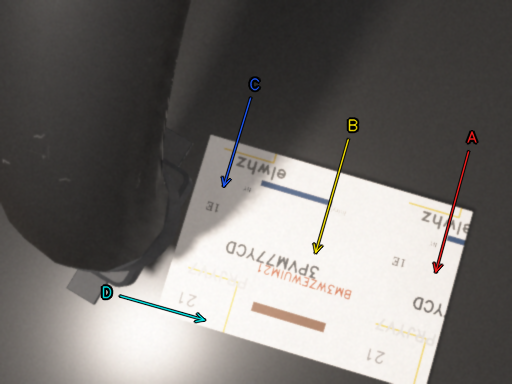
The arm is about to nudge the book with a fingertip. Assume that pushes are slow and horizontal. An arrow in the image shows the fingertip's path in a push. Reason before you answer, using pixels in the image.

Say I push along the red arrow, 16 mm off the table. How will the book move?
Center of mass: [314, 261]
Path: [468, 151] to [435, 271]
Looking along the push, its line passes 94 mm left of the center of mass.
Pushing on the left turns it clockwise.
Answer: It slides, and turns clockwise by about 20° (seen from above).
